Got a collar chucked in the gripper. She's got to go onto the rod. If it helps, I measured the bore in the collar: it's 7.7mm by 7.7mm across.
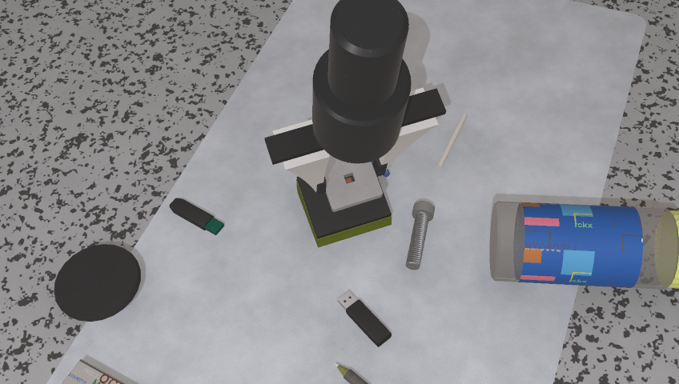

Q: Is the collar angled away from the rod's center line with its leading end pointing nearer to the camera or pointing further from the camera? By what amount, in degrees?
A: 1° further

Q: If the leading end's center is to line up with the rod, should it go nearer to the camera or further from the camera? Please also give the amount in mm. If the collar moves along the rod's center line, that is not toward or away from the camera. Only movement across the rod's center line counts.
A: 0.8 mm further

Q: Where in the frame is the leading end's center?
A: (349, 181)

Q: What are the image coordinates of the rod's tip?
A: (348, 180)

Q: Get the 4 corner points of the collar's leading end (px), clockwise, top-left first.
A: (316, 165), (365, 150), (382, 196), (332, 212)

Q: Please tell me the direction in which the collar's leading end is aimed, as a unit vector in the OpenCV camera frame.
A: [-0.01, 0.33, 0.94]

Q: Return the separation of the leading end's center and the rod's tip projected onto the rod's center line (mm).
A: 1.6

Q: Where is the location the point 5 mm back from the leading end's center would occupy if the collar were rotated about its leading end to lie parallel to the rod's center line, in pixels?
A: (349, 178)

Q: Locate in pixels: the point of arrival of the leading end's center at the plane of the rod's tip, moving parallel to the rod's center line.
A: (349, 181)

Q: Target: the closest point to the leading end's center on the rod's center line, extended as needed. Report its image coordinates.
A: (348, 180)
